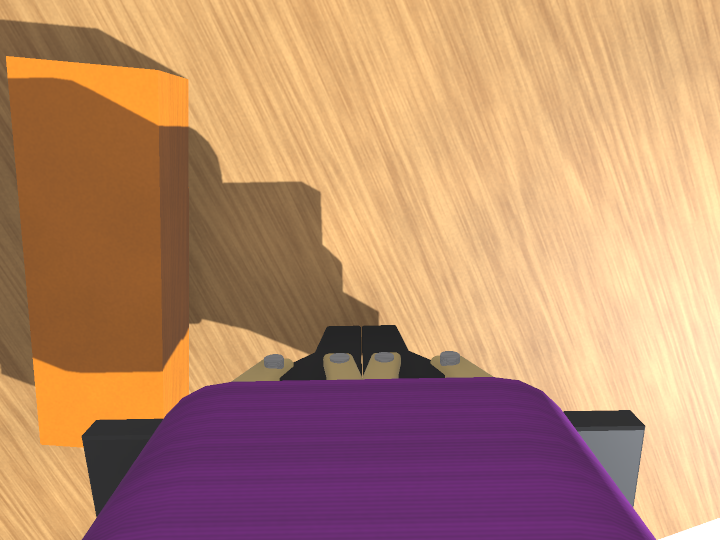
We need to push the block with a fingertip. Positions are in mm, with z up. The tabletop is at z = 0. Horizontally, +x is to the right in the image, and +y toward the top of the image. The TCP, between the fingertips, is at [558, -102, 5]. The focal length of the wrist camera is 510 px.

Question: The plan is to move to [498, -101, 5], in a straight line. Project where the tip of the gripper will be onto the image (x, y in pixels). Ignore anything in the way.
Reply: [149, 342]

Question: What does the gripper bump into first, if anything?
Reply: The block
